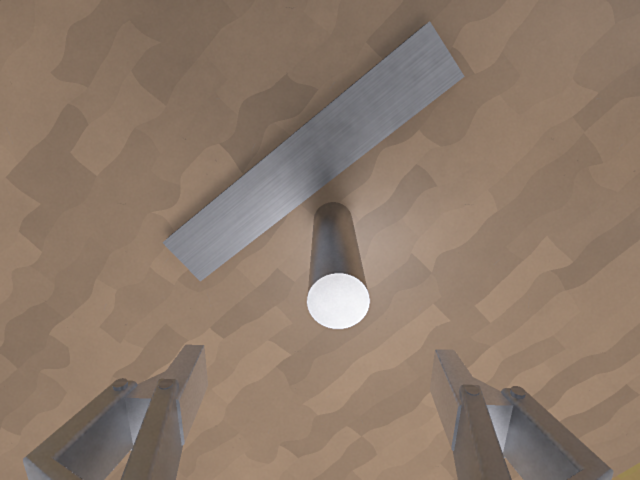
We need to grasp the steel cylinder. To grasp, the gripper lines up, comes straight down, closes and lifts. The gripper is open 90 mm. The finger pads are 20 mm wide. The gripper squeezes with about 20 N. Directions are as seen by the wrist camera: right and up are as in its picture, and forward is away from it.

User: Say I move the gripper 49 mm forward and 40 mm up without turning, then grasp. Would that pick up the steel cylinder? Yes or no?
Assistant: Yes

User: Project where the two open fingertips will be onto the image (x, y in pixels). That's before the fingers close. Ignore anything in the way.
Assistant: [232, 259] and [406, 262]

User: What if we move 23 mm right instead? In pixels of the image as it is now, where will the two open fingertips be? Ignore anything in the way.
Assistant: [264, 365] and [490, 370]

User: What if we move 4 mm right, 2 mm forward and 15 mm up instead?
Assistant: [218, 326] and [441, 330]

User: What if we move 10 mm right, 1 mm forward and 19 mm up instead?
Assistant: [232, 317] and [456, 321]

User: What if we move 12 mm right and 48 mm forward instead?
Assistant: [255, 337] and [429, 340]
